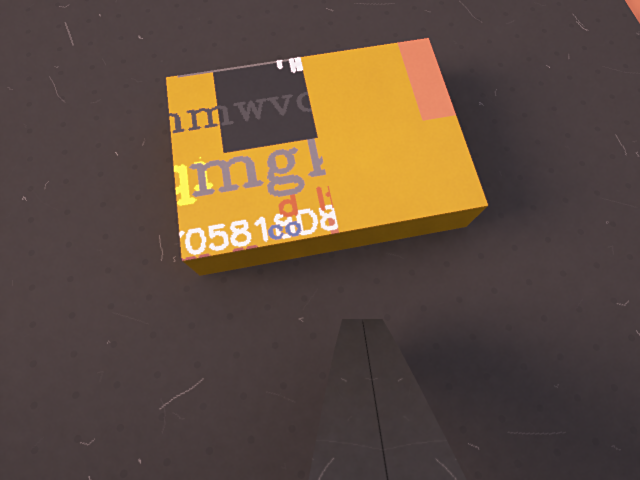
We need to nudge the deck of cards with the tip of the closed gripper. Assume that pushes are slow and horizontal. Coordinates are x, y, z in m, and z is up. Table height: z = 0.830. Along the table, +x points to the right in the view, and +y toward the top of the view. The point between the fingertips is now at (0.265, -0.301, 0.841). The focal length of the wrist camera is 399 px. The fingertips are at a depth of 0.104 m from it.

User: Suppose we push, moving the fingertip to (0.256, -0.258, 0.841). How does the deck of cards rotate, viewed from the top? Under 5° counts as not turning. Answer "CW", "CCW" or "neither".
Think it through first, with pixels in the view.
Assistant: The push goes from (360, 340) to (328, 190).
In the view, it goes mostly up.
The center of mass is at (318, 152).
The push's line passes through the center of mass.
Pushing up, through the center of mass, slides it with almost no turn.
Answer: neither
